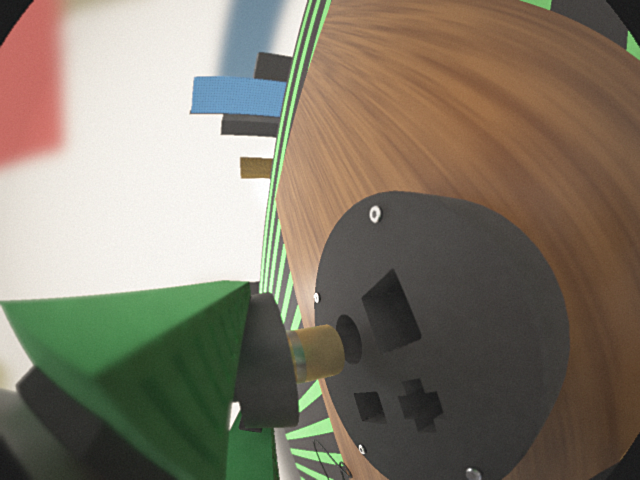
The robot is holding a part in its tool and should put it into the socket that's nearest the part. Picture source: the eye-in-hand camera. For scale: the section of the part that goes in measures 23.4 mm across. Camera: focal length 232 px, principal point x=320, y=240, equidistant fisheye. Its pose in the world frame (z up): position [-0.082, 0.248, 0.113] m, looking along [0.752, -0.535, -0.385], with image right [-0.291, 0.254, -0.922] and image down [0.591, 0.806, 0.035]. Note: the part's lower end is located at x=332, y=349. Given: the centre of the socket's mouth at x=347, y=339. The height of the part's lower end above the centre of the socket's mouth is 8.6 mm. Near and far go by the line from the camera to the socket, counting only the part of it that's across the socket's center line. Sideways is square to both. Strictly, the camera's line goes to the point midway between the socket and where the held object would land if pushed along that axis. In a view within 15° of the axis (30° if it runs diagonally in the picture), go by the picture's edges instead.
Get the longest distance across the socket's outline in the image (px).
52 px
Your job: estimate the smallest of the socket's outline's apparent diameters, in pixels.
24 px
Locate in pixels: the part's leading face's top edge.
x=327, y=325
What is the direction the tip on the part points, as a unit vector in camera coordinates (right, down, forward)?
[0.92, -0.02, 0.39]
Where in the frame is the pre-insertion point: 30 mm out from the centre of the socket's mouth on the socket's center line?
x=284, y=353
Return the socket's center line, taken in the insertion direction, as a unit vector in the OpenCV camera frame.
[0.92, -0.04, 0.38]
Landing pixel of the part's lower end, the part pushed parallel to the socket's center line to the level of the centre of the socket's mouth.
x=349, y=345
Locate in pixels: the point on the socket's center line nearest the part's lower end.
x=330, y=343
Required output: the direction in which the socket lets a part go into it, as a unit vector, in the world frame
[0.00, 0.00, -1.00]
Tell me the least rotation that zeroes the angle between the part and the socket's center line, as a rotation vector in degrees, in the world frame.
[0, 1, 0]
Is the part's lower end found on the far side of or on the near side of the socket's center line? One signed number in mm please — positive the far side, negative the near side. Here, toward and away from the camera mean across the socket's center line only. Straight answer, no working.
-0.7
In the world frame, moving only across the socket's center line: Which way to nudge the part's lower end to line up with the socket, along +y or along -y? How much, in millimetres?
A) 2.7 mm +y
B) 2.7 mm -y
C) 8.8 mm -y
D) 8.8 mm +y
B
